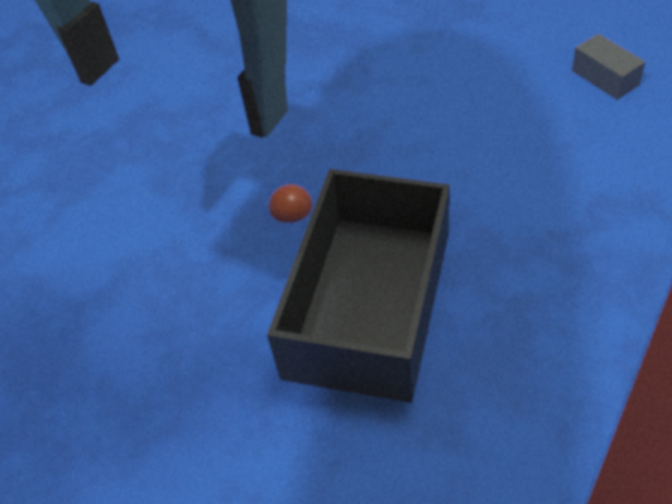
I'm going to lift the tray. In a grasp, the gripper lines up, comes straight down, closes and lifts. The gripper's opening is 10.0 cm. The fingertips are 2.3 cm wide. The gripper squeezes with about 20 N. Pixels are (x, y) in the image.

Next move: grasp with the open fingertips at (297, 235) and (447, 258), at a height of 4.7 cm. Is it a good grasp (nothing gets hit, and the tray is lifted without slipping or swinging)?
Yes
